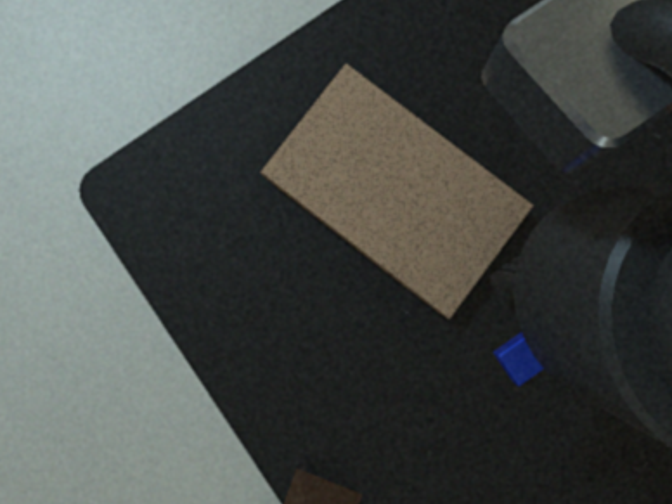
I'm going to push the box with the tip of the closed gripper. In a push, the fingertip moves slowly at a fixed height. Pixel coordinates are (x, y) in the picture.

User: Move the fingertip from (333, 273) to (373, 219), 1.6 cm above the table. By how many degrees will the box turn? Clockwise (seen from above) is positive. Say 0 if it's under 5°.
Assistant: 0
